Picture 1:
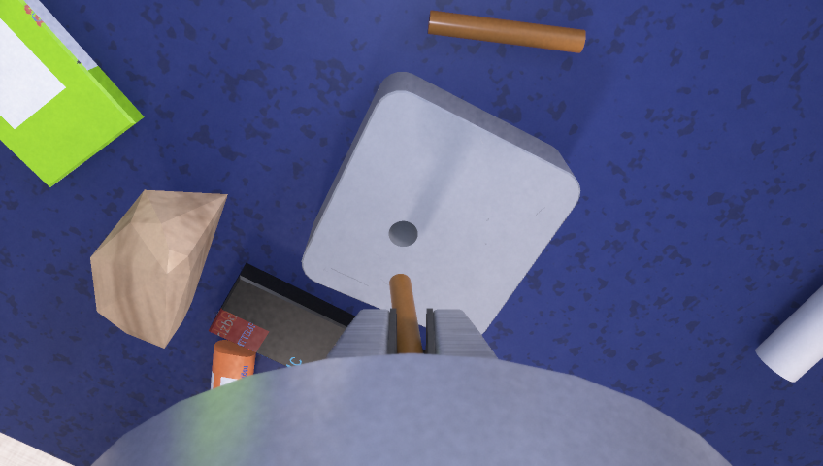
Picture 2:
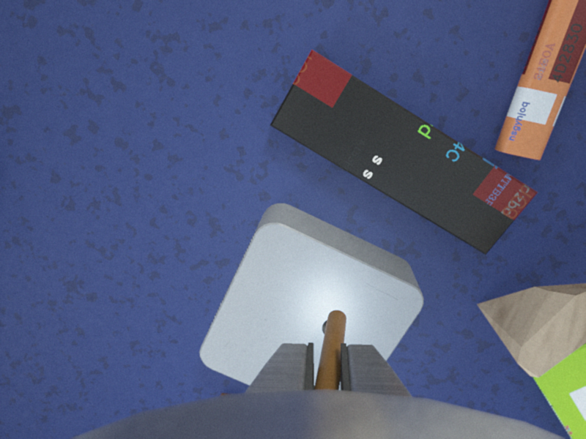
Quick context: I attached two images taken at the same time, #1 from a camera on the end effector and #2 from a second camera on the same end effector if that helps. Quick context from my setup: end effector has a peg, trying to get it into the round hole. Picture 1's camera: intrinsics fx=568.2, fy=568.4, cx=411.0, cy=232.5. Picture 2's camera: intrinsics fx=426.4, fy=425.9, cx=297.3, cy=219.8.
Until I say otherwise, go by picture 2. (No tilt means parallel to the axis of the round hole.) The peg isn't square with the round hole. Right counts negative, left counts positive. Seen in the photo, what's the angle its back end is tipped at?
5.7°

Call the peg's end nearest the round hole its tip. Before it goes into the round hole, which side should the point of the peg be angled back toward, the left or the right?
It should be angled back toward the left.

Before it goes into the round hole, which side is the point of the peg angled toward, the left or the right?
It's angled toward the right.

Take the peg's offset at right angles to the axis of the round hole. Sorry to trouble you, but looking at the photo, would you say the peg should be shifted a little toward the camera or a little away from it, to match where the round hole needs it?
away

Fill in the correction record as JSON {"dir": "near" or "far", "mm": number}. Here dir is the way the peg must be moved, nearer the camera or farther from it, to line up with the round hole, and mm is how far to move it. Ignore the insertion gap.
{"dir": "far", "mm": 8.4}

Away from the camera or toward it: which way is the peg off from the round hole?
toward

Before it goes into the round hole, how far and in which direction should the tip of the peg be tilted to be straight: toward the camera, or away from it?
2.0° toward the camera

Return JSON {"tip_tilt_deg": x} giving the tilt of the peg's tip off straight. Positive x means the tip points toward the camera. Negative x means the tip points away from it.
{"tip_tilt_deg": -2.0}

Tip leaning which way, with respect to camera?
Away from the camera.

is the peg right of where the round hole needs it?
yes

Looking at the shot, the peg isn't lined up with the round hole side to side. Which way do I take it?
Left
